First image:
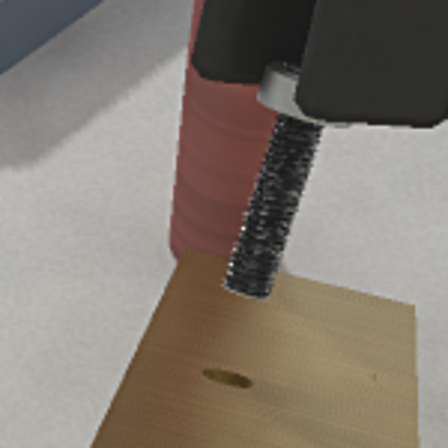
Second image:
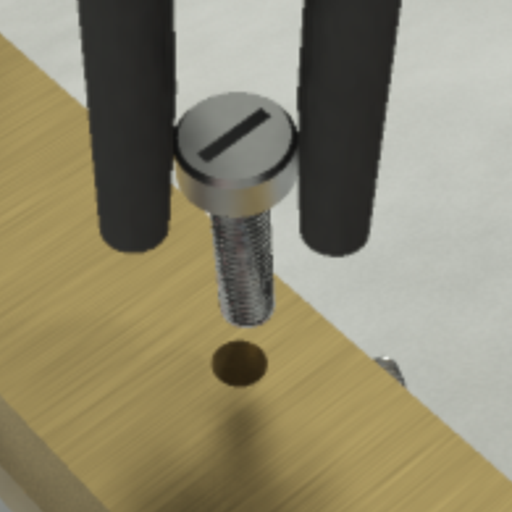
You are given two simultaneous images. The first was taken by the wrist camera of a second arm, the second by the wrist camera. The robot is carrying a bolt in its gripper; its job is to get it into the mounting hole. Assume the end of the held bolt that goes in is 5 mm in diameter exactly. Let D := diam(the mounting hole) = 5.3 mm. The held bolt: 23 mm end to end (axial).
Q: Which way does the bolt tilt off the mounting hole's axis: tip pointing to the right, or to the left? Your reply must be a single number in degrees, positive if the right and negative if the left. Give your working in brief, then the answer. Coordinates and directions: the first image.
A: Tip at [245, 291]
10 mm back along its center line: [275, 199]
If it were straight, that would be at [267, 197]
The difference has a component of 7.9 px to the right
At about 10.36 px/mm, that's 7.9 / 10.36 = 0.8 mm
Its back end leans asin(0.8 / 10) = 5° that way, so its tip points to the left
Answer: -5
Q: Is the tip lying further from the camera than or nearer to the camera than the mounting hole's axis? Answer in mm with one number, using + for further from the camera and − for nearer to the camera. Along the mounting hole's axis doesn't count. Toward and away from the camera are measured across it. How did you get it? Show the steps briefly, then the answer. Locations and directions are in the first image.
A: The first image: tip at [245, 291], mounting hole at [228, 378]
The second image: tip at [247, 306], mounting hole at [239, 363]
Let g be the gap along the axis, d the offset away from the first image's camera, and s the offset to the right in the first image
s ≈ -0.4 mm
In the first image it looks 8.8 mm out along the axis: 0.96 g + 0.27 d = 8.8
In the second image it looks 5.0 mm out along the axis: 0.56 g - 0.6 d - 0.57 s = 5.0
Solving: g = 9.0 mm, d = 0.5 mm
Answer: 0.5
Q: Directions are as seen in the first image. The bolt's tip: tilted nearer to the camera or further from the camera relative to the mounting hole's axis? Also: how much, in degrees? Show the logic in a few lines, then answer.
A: If it were straight, the bolt would be seen about 77° from end-on
It's seen about 76° from end-on
Its back end leans 77 - 76 = 1° nearer to the camera, so its tip points further from the camera
Answer: further, 1°
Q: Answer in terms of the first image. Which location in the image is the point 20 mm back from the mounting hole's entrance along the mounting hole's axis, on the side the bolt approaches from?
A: [273, 189]
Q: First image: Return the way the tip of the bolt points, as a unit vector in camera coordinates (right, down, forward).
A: [-0.25, 0.94, 0.22]
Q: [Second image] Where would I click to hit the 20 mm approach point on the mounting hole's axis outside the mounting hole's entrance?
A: [243, 226]
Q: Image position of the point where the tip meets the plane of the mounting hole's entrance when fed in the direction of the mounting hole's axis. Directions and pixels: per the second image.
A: [245, 364]
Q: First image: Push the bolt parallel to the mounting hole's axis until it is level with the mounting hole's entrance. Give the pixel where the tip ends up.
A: [225, 376]
